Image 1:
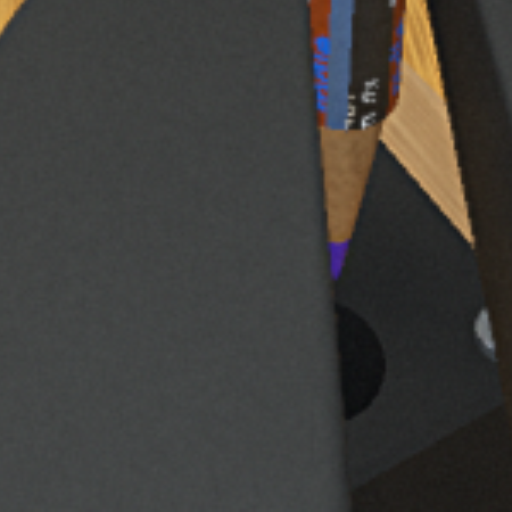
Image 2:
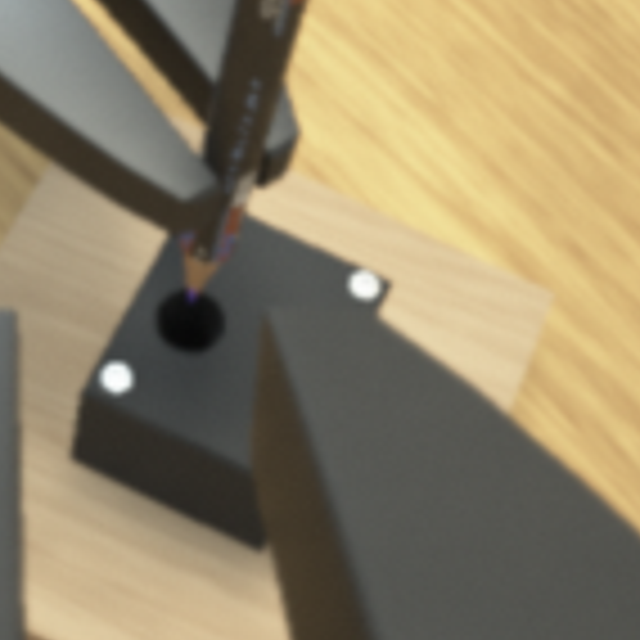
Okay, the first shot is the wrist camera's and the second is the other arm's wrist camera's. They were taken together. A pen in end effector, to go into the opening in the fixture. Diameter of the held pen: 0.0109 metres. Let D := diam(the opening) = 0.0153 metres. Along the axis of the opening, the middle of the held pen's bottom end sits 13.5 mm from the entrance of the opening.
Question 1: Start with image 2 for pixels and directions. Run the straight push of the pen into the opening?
Yes. It's lined up and straight, so slide it straight in.
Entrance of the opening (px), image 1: (315,359)
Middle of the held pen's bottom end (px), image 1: (334,273)
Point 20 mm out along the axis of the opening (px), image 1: (320,228)
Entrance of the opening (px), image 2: (190,321)
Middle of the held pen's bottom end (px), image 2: (191,297)
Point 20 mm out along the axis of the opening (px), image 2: (202,279)
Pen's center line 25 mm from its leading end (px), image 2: (207,239)
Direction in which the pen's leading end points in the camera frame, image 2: [-0.01, 0.49, 0.87]
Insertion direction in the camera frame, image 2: [-0.01, 0.49, 0.87]
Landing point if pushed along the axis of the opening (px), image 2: (183,324)
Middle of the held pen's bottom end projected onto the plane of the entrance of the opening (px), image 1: (330,359)

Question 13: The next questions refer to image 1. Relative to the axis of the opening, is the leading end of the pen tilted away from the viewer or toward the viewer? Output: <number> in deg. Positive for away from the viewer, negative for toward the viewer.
0.0
